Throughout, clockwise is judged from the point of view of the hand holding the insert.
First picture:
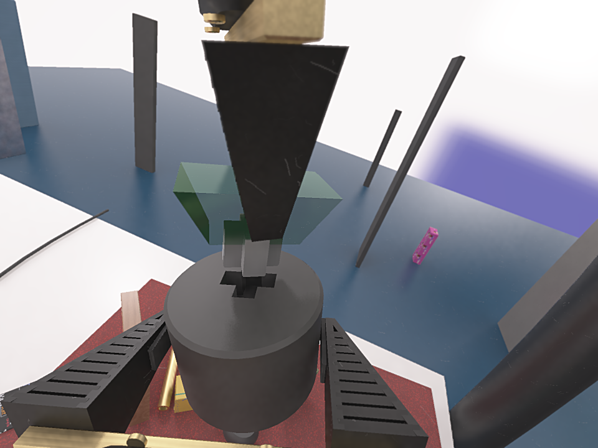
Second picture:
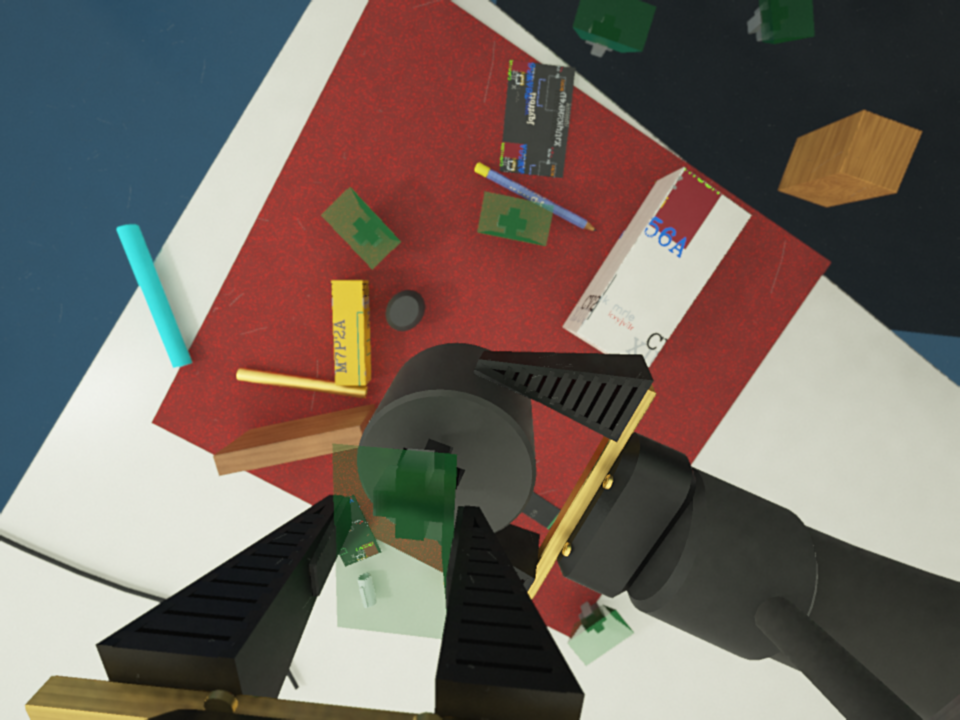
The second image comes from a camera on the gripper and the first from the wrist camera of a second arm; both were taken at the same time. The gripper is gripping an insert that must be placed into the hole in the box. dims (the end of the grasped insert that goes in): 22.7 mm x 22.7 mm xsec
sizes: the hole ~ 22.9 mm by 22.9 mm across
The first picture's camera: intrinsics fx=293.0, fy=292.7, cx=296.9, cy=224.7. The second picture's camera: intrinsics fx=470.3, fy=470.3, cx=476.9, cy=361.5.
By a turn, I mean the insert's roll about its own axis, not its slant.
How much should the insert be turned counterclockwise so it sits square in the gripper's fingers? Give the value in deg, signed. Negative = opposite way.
0
